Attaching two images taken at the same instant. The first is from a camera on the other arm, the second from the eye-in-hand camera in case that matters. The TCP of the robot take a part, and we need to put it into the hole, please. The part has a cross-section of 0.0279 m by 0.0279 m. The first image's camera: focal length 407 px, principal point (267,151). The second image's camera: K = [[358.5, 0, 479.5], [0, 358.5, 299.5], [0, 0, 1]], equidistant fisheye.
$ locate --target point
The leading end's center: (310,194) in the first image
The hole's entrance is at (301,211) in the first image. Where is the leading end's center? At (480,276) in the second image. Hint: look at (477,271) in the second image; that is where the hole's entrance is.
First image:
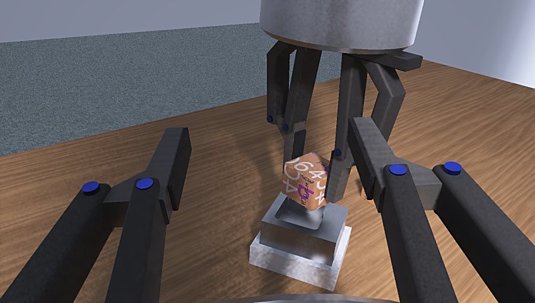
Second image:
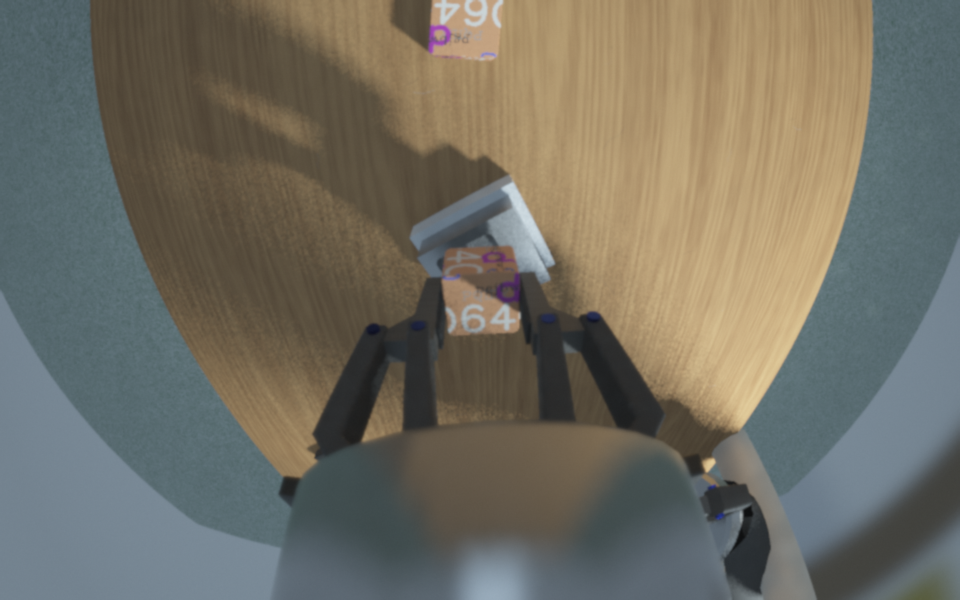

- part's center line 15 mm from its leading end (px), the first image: (312,174)
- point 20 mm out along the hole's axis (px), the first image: (305,186)
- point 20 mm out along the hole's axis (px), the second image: (478,295)
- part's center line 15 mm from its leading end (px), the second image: (481,296)
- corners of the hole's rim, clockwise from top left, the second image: (433,261), (490,231), (519,281), (466,306)
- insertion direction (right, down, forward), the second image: [-0.03, -0.56, 0.82]
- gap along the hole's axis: 13 mm
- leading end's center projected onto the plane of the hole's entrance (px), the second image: (480,262)
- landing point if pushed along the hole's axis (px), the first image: (307,210)
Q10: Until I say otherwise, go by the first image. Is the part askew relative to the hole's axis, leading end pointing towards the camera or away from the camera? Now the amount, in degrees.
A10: 0 degrees
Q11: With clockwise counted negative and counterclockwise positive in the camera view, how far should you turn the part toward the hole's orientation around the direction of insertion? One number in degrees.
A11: +26°
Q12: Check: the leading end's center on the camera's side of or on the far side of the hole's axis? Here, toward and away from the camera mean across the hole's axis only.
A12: far side
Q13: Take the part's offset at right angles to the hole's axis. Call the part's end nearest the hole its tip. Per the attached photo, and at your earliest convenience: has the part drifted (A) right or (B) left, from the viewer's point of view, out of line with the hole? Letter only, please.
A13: A
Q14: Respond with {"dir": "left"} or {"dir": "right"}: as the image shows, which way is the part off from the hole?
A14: {"dir": "right"}
